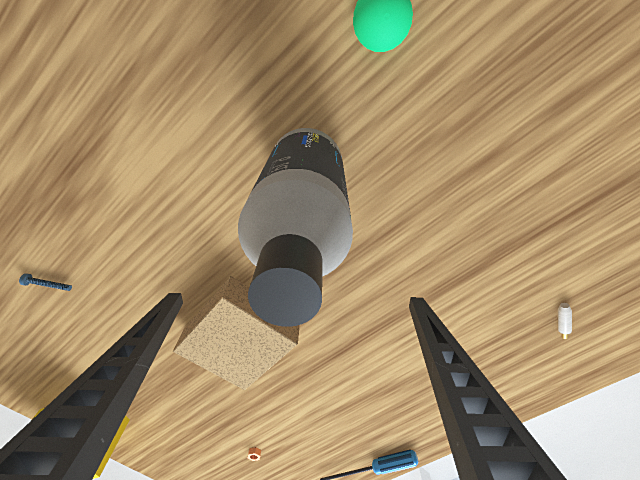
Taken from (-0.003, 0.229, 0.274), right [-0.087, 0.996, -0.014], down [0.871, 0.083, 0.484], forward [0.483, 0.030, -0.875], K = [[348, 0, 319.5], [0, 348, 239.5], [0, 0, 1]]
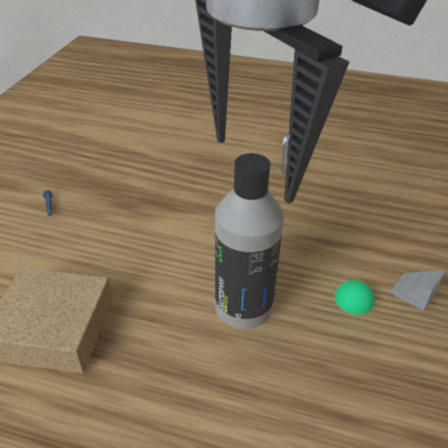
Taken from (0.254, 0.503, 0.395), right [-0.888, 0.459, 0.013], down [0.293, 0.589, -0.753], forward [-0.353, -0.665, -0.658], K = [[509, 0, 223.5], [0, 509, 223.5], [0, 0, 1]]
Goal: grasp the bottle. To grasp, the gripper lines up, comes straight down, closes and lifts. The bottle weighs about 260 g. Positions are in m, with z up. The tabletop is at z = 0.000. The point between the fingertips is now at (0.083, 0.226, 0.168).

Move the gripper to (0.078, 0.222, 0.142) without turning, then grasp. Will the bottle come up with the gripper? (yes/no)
yes

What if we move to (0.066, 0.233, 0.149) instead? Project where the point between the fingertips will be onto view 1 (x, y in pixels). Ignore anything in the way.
(318, 238)

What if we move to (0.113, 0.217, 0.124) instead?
(282, 290)

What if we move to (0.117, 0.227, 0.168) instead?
(294, 362)

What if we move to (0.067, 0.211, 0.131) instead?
(271, 217)

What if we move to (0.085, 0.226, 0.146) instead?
(299, 271)

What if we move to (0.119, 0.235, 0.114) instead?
(314, 291)

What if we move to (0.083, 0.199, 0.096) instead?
(258, 215)

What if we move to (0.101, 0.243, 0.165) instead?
(334, 331)
